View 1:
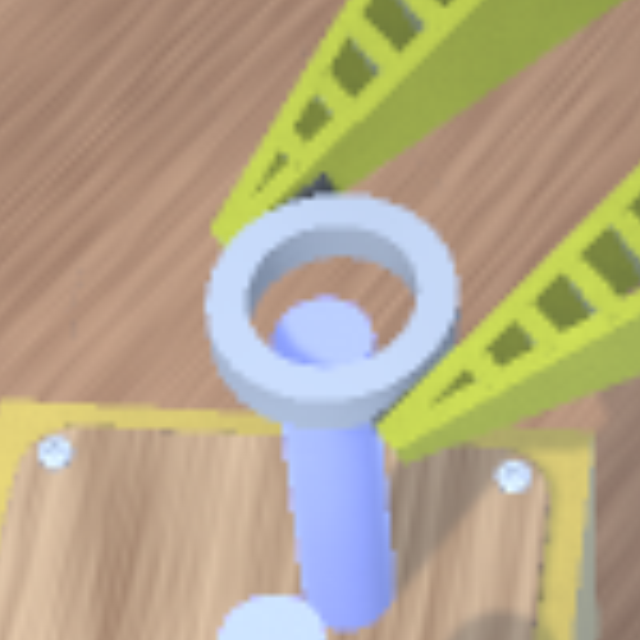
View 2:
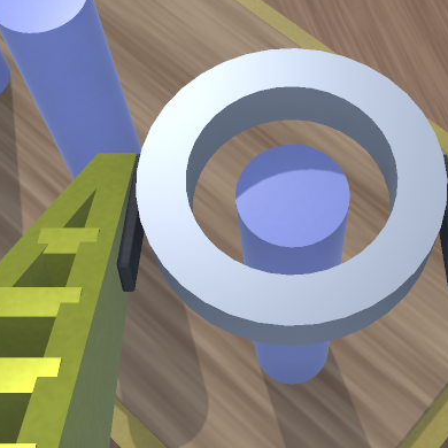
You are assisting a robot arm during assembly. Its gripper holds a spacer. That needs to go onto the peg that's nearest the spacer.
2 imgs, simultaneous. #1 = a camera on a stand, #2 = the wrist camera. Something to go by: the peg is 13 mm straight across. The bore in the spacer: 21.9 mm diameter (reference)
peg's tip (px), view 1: [322, 339]
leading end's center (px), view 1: [335, 326]
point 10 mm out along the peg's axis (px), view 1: [317, 295]
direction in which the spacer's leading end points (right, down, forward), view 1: [-0.06, 0.70, 0.71]
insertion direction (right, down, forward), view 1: [-0.06, 0.70, 0.71]
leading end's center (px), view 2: [291, 204]
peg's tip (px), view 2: [292, 194]
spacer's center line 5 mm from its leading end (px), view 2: [291, 184]
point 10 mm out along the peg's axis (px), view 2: [292, 151]
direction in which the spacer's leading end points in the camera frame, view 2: [0.00, 0.46, 0.89]
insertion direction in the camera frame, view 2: [0.00, 0.46, 0.89]
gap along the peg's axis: 1 mm
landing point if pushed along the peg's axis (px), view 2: [291, 210]
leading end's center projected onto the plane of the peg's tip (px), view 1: [336, 332]

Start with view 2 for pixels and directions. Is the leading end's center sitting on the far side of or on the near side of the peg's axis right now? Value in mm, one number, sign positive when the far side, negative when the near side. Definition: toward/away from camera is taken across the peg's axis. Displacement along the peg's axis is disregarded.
-2

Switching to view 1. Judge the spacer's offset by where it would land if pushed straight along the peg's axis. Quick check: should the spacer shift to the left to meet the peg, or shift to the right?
It should shift to the left.
